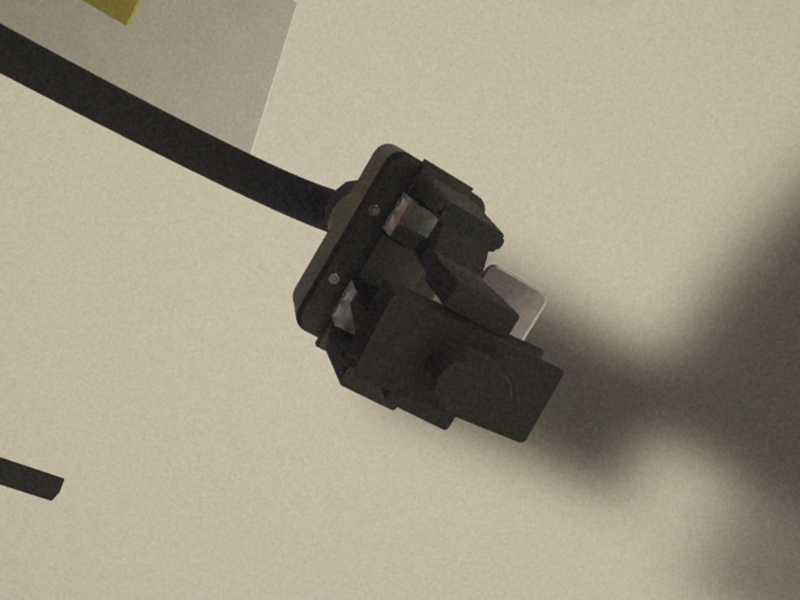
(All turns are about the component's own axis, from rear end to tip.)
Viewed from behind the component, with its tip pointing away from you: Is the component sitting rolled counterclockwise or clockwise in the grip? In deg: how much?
4 degrees clockwise

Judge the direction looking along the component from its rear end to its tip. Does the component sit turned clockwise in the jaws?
yes
